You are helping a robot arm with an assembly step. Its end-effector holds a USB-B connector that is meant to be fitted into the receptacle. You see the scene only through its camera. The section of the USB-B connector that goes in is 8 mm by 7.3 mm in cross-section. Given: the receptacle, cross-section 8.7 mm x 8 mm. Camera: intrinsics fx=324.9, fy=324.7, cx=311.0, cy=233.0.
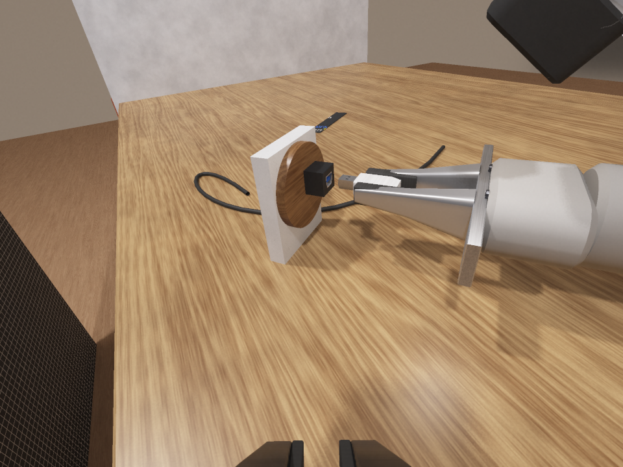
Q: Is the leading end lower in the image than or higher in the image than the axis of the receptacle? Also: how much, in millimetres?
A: Lower, 0.2 mm
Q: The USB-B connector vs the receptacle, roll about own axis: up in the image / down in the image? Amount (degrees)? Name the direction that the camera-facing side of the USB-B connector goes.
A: Hard to tell from this view: probably between 8 deg up and 31 deg down. I'd look again from closer, or from another side.
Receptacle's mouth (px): [329, 179]
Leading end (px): [340, 181]
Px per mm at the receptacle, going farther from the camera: 0.6
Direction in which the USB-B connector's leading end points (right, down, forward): [-0.89, -0.20, 0.41]
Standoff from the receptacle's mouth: 8.3 mm
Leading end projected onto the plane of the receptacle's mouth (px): [329, 180]
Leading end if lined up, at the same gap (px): [340, 181]
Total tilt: 0 deg
